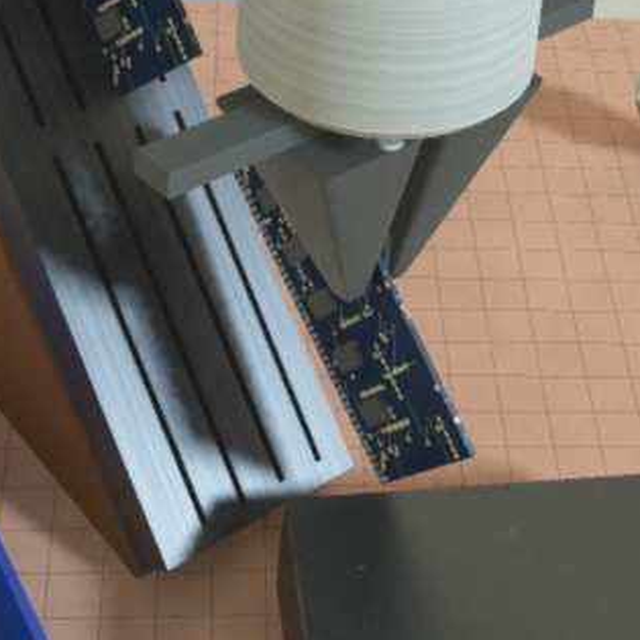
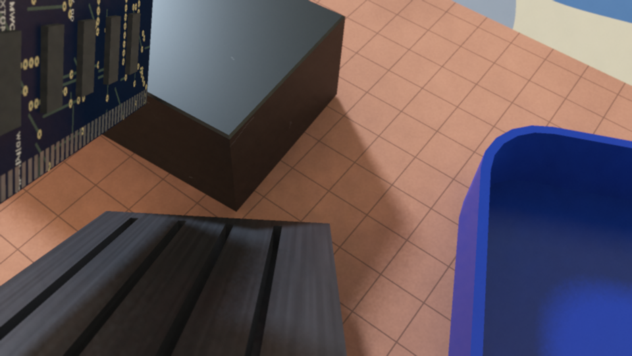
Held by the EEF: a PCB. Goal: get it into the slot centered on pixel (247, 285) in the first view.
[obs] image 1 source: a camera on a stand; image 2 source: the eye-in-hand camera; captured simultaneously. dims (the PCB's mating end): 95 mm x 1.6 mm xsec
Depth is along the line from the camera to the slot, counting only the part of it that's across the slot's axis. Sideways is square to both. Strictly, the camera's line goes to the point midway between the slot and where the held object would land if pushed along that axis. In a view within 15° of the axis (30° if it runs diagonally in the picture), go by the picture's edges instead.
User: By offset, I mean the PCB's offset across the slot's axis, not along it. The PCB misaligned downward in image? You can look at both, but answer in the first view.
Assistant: Yes
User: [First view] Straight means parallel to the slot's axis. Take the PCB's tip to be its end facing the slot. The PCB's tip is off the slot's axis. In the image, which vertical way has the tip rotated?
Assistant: Down
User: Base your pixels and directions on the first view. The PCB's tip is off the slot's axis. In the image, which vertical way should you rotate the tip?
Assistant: Up
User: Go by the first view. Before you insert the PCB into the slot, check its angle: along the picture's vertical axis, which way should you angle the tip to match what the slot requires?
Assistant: Up
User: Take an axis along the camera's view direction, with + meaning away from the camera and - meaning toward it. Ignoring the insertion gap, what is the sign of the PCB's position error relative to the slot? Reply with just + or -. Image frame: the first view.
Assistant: +
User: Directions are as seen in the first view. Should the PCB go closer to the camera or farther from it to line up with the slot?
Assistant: Closer
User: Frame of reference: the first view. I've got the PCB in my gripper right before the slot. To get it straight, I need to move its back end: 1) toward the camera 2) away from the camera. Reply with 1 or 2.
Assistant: 2
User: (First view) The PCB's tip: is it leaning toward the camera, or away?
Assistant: away
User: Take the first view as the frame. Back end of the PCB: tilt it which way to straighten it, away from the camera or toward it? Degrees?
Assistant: Away from the camera, 6°
